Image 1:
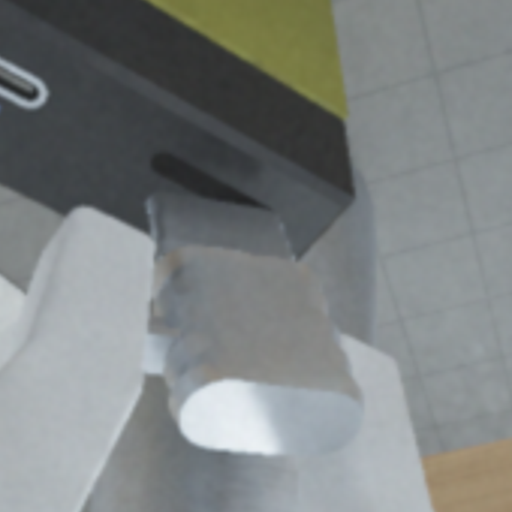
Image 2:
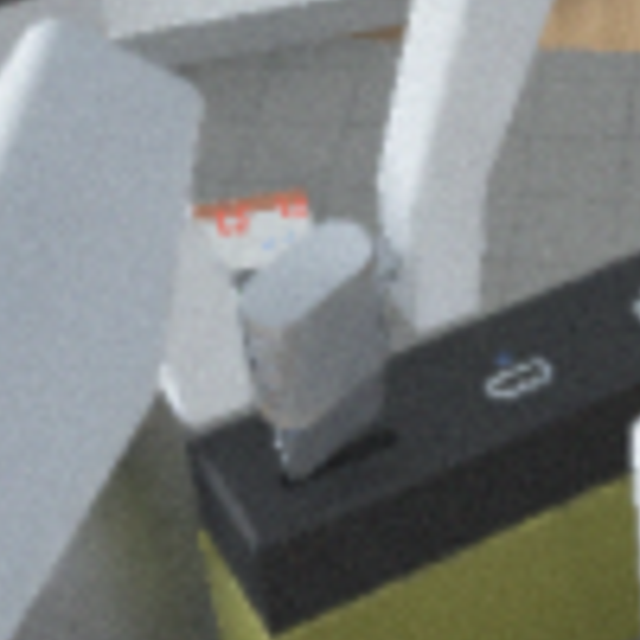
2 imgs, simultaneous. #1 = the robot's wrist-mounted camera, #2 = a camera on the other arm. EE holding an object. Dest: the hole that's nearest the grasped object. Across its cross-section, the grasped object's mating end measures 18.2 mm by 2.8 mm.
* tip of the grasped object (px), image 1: (214, 209)
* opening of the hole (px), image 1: (214, 190)
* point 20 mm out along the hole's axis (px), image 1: (212, 292)
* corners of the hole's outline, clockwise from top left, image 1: (160, 148), (279, 212), (264, 230), (146, 167)
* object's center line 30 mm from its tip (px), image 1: (256, 359)
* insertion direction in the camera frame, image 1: [-0.01, -0.70, 0.71]
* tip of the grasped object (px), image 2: (335, 439)
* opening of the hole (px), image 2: (338, 458)
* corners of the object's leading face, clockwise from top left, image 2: (285, 471), (372, 397), (385, 407), (298, 482)
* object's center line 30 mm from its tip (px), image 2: (313, 315)
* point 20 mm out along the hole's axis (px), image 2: (325, 359)
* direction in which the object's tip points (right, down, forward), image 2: [0.04, 0.58, 0.81]
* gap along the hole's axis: 4 mm
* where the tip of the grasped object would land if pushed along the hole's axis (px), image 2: (338, 458)
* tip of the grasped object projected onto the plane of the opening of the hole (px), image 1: (214, 190)
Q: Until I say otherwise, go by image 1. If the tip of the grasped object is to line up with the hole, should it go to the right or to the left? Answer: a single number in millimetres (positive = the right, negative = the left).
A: 0
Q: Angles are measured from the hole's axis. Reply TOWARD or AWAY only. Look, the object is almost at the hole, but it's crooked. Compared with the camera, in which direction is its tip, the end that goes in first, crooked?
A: AWAY
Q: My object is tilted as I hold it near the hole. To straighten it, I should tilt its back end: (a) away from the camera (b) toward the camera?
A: a
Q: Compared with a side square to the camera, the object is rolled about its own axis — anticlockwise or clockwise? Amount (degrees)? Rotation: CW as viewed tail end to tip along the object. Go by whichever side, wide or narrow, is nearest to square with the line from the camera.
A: clockwise, 29.8 degrees
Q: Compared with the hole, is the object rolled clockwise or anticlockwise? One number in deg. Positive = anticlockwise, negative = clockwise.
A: 16.0
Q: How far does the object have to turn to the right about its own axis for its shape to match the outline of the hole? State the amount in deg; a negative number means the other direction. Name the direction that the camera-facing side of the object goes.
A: 16.0
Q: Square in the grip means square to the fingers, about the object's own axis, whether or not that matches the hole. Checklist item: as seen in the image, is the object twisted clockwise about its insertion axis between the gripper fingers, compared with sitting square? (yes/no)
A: No
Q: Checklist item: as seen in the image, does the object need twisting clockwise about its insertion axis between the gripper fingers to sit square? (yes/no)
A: Yes
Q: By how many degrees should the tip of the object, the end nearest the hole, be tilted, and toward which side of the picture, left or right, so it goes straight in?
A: 9.3° to the right
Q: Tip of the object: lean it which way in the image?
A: Right
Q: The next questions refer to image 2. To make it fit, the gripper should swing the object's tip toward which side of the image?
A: Left
